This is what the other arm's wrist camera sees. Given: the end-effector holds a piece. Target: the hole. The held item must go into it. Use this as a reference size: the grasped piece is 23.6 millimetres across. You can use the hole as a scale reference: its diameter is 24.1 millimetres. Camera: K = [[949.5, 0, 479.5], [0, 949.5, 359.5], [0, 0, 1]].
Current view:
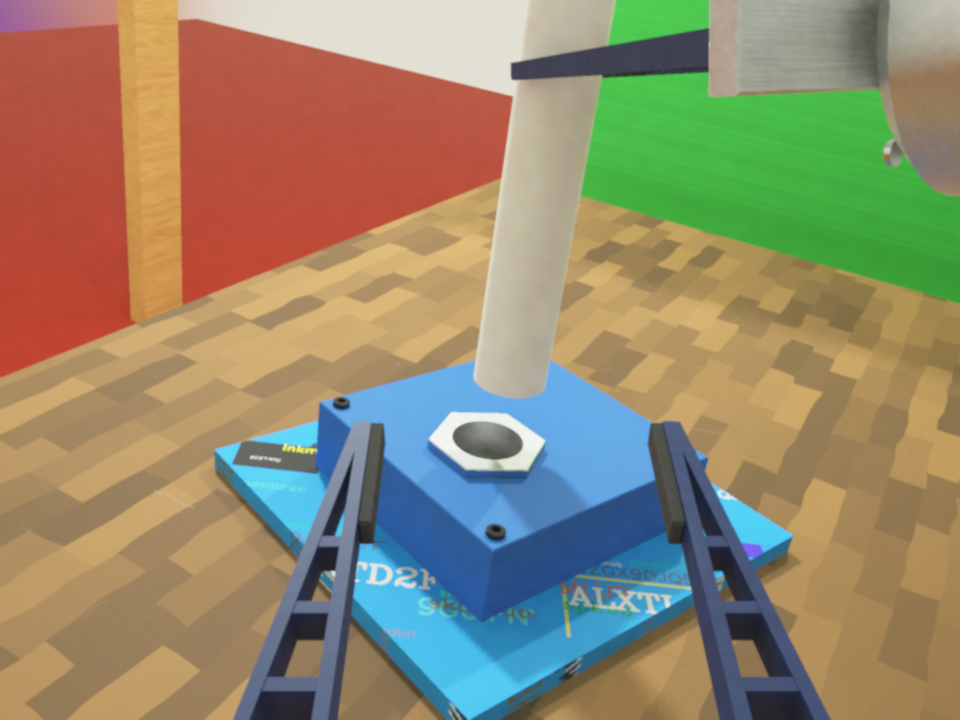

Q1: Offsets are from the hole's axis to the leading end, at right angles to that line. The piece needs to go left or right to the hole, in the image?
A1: Left

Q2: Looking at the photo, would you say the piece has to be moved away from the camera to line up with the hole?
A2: No

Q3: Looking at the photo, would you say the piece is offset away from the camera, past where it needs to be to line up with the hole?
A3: Yes
